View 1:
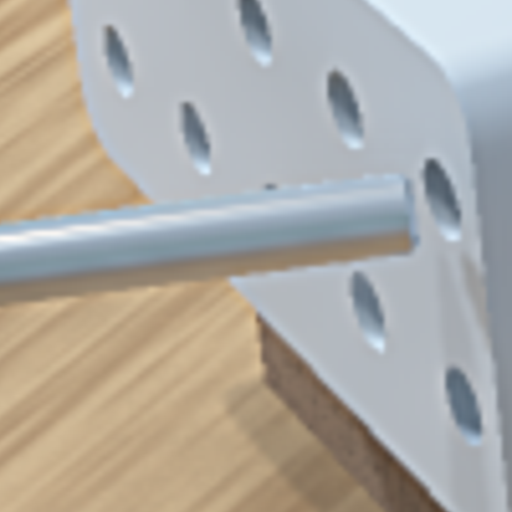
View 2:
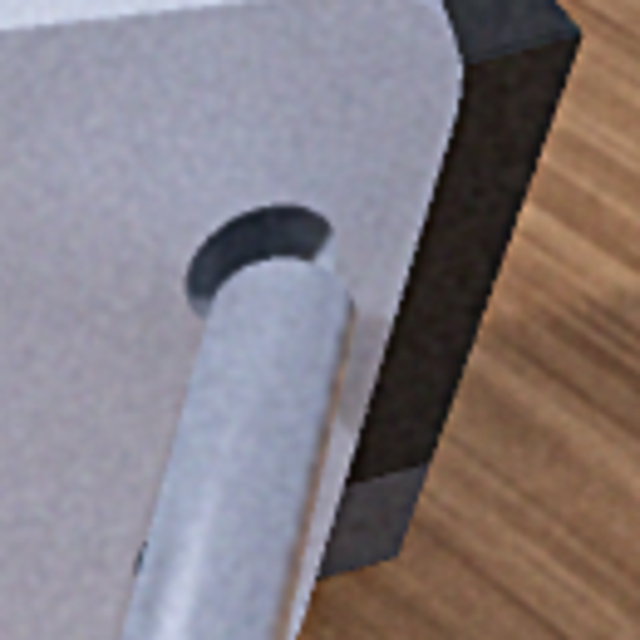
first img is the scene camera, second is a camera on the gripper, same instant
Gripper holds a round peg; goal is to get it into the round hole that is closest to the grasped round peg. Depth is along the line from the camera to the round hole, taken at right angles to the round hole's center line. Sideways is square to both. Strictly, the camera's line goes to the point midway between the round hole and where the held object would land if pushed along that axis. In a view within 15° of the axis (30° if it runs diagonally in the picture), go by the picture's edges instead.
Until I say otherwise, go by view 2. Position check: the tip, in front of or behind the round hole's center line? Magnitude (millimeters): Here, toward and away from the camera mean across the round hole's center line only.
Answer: 0.5 mm behind
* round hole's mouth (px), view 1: (441, 199)
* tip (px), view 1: (415, 212)
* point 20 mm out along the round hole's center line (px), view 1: (282, 248)
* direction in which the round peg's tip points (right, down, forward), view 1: [0.99, -0.12, 0.06]
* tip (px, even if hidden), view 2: (284, 309)
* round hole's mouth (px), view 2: (260, 269)
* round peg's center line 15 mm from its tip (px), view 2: (243, 476)
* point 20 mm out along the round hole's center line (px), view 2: (320, 492)
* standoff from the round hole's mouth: 3.8 mm
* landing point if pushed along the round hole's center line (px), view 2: (273, 269)
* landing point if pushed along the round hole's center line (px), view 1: (445, 203)
